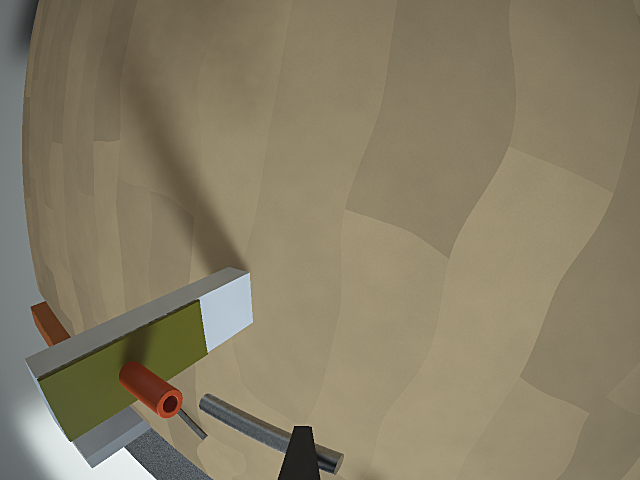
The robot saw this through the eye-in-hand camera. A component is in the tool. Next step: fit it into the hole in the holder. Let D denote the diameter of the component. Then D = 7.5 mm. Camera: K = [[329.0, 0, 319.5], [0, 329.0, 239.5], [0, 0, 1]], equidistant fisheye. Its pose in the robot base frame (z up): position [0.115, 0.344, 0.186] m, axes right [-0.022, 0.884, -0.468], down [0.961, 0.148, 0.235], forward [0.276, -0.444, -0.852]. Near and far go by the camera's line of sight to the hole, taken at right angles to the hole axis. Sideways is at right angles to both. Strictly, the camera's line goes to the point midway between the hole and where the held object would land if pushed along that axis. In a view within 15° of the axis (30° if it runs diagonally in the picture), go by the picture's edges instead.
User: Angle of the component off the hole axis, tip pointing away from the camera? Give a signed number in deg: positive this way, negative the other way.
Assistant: -1

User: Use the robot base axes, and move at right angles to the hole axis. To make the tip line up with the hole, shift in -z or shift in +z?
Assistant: +z

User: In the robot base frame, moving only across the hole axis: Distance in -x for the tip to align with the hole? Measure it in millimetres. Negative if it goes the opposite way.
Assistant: -5.9

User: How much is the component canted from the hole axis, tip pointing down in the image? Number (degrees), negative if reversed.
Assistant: 1

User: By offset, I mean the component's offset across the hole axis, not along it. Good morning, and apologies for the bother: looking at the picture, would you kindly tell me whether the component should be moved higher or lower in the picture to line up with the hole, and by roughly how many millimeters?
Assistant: Lower, by 8.5 mm

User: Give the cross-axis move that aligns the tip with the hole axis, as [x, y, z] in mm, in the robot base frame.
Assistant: [5.9, 0.0, 6.4]

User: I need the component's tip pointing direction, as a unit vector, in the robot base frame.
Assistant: [-0.01, -1.00, 0.02]
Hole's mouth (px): (170, 404)
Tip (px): (206, 402)
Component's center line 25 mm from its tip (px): (261, 431)
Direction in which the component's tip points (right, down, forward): [-0.89, -0.15, 0.42]
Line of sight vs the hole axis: 49°
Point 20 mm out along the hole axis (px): (206, 427)
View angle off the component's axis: 55°
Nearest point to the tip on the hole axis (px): (197, 422)
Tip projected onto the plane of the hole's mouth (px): (179, 385)
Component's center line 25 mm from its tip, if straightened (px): (260, 431)
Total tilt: 1°
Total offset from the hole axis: 8.7 mm
